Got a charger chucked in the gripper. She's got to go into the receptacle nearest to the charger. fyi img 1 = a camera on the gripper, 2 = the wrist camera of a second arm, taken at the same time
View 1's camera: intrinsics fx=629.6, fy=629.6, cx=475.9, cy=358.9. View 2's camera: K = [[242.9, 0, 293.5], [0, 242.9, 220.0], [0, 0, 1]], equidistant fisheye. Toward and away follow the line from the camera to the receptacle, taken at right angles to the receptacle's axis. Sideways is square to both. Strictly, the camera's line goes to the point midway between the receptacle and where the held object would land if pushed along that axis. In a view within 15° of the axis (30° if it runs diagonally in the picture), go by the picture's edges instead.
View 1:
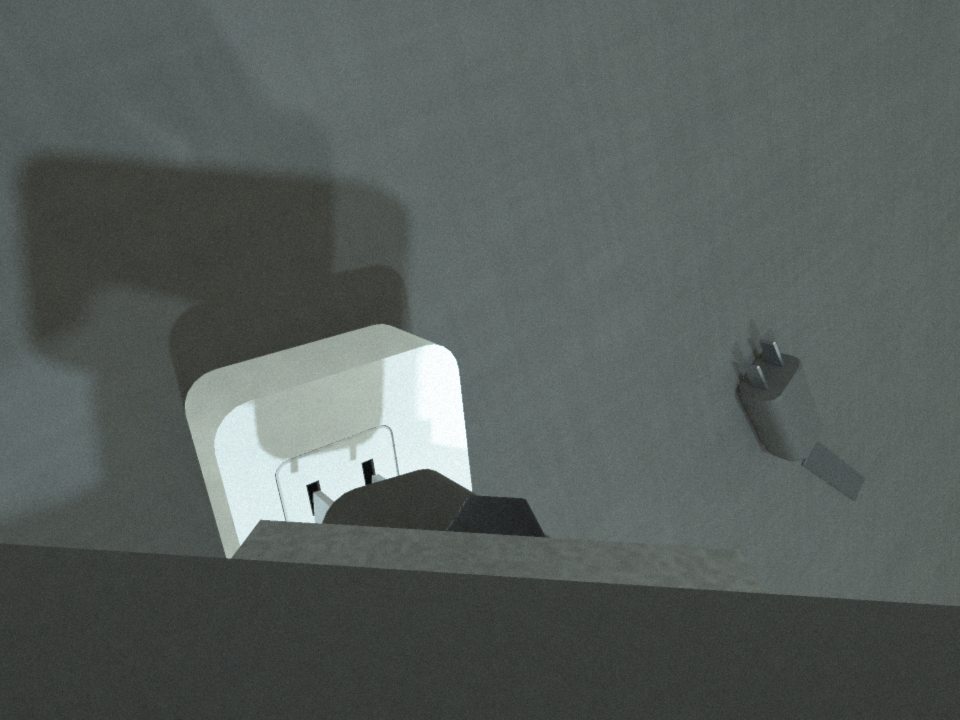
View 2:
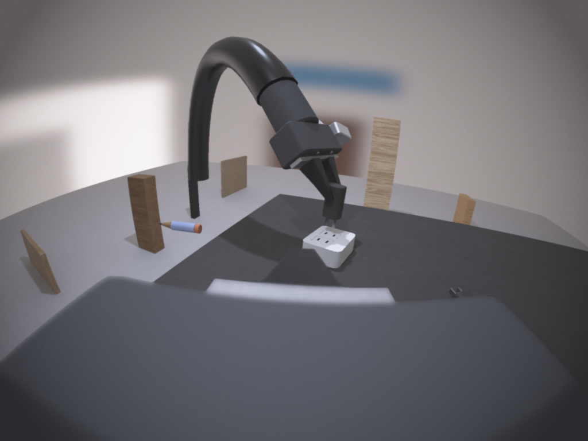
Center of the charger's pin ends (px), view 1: (346, 496)
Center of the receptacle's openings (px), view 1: (343, 486)
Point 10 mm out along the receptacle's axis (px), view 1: (364, 505)
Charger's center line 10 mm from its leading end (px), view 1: (371, 516)
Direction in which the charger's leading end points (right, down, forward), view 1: [-0.62, -0.20, 0.76]
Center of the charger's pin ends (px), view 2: (329, 226)
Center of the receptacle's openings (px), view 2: (330, 234)
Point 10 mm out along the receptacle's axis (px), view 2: (330, 227)
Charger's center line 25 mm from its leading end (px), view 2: (332, 210)
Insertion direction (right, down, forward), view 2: [-0.06, 0.93, 0.37]
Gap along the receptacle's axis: 10 mm
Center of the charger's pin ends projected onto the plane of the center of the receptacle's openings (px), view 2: (329, 233)
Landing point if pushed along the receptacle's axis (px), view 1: (326, 478)
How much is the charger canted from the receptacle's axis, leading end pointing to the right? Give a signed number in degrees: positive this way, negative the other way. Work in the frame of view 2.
-3
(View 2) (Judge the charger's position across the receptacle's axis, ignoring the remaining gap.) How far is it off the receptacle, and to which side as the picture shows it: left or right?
2 mm to the left
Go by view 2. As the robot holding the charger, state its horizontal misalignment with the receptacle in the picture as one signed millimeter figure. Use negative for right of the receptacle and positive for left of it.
+2 mm
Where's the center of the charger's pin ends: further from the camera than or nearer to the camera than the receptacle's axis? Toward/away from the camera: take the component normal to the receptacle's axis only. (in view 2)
Further
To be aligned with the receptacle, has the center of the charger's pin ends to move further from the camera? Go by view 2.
No
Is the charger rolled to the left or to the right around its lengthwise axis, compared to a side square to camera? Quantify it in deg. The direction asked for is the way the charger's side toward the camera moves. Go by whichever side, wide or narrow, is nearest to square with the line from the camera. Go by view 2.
Hard to tell from this view: probably between 68° left and 20° left. I'd look again from closer, or from another side.
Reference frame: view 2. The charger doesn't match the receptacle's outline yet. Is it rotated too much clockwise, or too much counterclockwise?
It's rotated too much clockwise.
